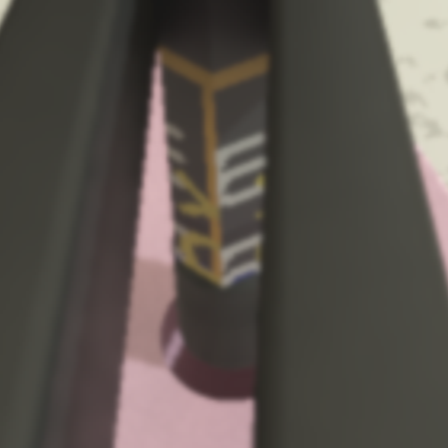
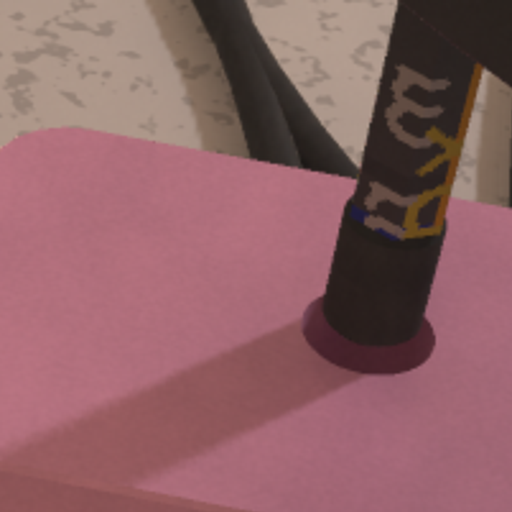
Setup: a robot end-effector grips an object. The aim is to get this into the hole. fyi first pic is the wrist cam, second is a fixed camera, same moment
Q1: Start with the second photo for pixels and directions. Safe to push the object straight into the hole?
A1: Yes. It's lined up and straight, so guide it straight in.

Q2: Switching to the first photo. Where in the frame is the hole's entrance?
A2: [234, 331]

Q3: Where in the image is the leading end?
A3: [233, 323]

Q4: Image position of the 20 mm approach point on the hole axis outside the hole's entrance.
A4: [227, 200]

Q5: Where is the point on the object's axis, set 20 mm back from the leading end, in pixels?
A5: [227, 191]

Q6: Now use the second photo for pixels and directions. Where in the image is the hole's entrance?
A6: [368, 331]

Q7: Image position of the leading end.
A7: [370, 321]

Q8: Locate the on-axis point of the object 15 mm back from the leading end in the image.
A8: [399, 200]

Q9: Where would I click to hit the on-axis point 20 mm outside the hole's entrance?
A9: [406, 169]

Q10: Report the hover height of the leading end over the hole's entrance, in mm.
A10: 1 mm

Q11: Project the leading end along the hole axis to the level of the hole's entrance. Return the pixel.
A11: [367, 331]

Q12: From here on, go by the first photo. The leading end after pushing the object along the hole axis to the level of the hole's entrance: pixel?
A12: [234, 331]
